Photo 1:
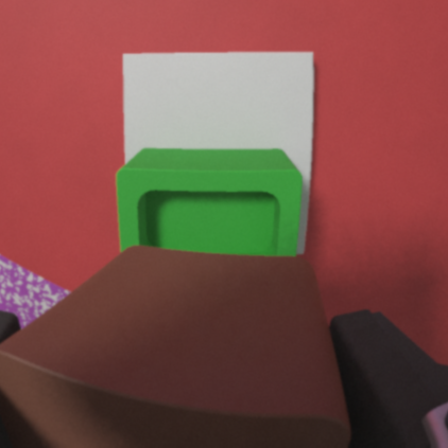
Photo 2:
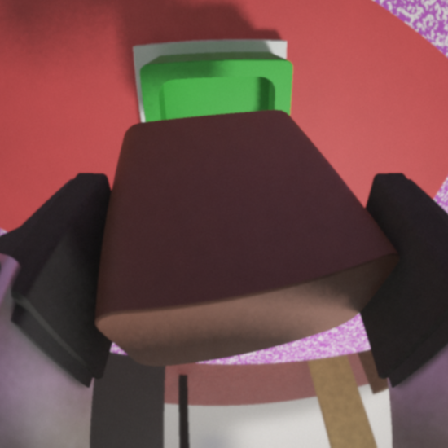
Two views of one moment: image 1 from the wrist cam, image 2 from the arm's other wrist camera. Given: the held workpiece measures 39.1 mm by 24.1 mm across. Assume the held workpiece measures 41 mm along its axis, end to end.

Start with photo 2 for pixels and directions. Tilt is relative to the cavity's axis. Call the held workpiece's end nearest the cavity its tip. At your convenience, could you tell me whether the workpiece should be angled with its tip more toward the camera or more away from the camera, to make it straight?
Away
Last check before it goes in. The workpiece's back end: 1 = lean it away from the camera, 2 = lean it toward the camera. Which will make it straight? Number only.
2
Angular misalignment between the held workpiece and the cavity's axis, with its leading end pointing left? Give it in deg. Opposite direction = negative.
7
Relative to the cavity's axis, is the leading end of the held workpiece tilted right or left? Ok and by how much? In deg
Left, 7°
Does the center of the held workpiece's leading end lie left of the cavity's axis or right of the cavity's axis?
Left
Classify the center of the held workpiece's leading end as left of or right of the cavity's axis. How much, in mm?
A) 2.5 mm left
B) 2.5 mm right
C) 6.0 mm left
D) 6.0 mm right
A
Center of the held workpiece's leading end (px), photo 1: x=212, y=305
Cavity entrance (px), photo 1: x=207, y=232
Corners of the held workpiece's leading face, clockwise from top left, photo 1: x=118, y=241, x=317, y=255, x=303, y=355, x=122, y=336
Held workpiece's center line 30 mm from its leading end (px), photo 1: x=172, y=406
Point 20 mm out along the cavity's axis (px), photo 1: x=204, y=267
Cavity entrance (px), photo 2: x=217, y=113
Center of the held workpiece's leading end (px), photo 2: x=211, y=160
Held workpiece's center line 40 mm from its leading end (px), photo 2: x=258, y=324
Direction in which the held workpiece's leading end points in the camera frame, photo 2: [-0.23, -0.57, 0.79]
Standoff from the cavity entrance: 35.6 mm
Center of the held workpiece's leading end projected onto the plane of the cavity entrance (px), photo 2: x=210, y=113
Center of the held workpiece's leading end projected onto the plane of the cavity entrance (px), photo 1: x=216, y=232
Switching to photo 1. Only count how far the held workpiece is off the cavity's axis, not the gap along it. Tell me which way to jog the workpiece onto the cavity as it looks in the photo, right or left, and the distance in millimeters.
Left, 2.5 millimeters
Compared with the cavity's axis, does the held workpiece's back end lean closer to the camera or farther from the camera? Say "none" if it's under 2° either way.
Closer
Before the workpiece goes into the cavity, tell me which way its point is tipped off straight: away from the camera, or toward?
Away
